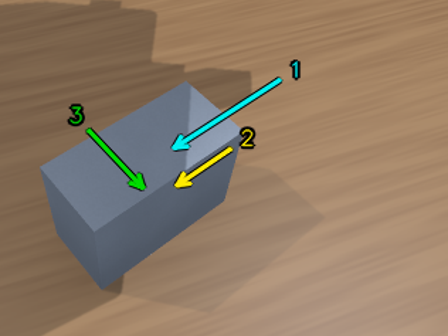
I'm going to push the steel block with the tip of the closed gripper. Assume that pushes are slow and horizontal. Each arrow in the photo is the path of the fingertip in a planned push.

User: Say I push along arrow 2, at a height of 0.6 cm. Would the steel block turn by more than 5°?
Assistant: No
